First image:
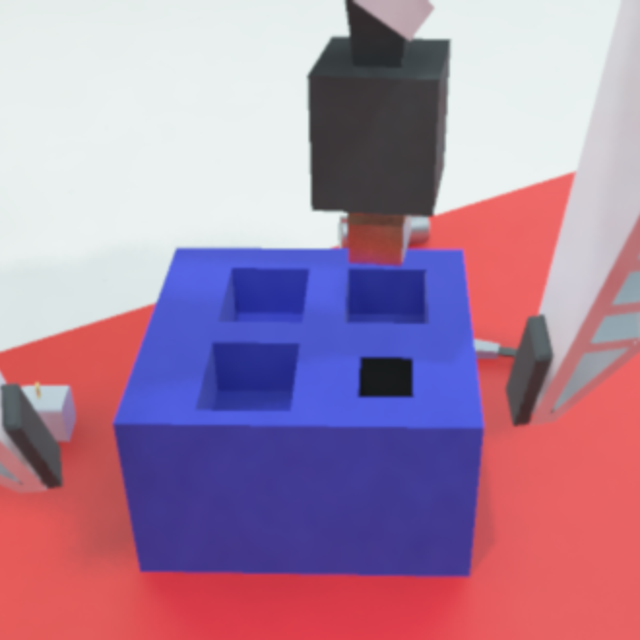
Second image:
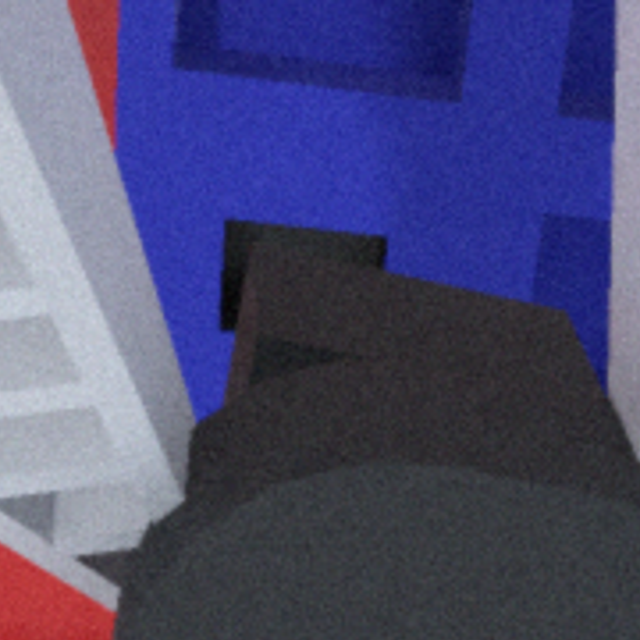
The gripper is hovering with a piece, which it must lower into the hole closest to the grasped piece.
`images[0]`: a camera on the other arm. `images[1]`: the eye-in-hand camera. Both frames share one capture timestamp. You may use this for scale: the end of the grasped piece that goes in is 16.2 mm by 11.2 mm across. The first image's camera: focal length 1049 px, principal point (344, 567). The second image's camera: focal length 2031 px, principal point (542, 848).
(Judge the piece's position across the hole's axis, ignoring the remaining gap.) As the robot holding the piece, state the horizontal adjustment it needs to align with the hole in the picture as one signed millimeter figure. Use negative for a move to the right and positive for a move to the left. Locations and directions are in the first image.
-2 mm
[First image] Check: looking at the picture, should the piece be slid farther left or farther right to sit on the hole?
Farther right
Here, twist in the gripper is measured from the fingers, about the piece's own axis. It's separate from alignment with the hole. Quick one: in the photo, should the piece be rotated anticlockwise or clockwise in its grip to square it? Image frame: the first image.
It should be rotated anticlockwise in its grip.
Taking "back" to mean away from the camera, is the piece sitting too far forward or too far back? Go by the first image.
too far back
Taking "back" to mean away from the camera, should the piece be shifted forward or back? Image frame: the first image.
forward
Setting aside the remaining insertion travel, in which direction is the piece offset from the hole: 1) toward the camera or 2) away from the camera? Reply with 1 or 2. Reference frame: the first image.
2
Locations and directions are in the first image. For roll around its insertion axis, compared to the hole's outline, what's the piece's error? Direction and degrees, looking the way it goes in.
Clockwise 7°
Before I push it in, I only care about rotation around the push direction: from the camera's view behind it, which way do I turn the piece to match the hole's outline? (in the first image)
Counterclockwise
